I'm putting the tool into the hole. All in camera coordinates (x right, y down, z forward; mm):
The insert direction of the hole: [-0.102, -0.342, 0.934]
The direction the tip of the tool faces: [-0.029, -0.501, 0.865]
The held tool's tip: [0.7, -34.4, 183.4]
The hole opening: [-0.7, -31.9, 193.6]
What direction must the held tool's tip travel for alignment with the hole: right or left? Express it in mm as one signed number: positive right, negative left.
-1
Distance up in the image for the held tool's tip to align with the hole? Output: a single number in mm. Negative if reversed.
-6
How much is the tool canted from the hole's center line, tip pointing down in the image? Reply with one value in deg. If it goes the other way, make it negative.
-10
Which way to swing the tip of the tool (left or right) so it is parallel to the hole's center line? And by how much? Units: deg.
Left, 4°
